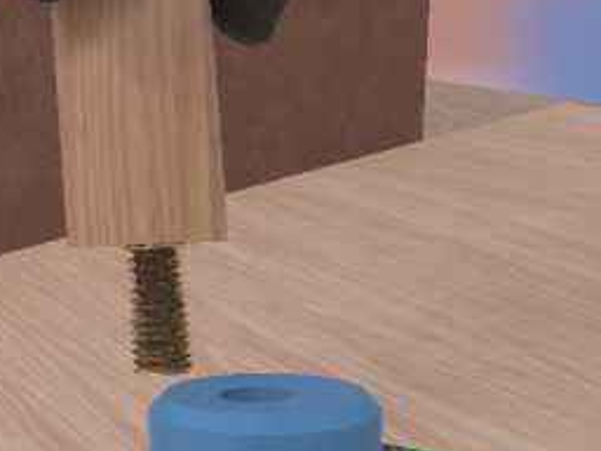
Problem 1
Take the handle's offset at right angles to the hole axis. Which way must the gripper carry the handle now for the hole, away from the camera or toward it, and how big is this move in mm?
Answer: Toward the camera, 13.6 mm.

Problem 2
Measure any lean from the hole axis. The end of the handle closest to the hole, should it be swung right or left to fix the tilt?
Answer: It should be swung left.

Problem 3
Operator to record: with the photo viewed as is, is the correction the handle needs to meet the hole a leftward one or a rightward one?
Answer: Rightward
